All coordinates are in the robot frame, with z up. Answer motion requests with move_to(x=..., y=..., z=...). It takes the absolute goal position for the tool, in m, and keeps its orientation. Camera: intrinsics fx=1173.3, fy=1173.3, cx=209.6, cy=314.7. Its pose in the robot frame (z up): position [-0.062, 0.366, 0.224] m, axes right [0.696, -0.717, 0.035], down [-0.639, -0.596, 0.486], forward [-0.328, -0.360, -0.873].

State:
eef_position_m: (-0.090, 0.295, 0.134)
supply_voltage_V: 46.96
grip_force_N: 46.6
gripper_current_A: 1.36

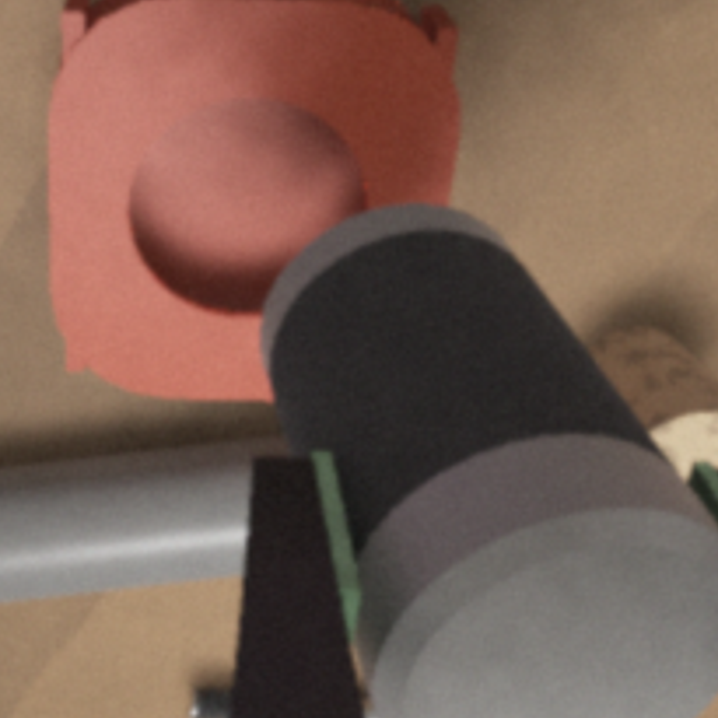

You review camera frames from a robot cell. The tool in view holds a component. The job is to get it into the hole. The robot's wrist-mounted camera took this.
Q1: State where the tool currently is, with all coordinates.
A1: (-0.090, 0.295, 0.134)

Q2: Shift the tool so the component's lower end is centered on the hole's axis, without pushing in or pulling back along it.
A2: move_to(x=-0.102, y=0.305, z=0.134)

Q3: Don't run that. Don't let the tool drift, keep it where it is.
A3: move_to(x=-0.090, y=0.295, z=0.134)
